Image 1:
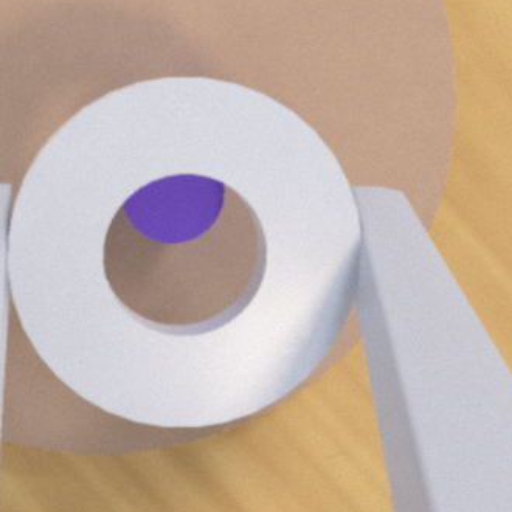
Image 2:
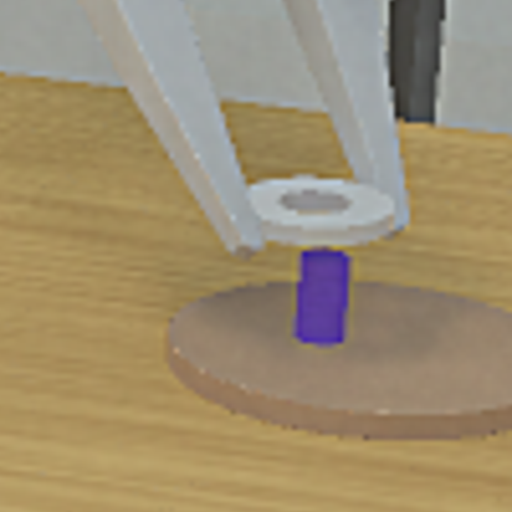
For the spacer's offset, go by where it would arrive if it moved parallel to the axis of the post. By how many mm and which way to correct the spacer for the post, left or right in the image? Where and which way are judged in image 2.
4.0 mm right
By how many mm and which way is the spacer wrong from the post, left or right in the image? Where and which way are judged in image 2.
4.0 mm left
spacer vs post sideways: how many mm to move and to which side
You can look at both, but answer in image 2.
4.0 mm, right
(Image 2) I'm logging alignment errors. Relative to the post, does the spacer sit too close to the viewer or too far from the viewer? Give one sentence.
It sits too far from the viewer.
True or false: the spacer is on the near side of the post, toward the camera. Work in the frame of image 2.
False
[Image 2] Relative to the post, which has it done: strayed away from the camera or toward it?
away
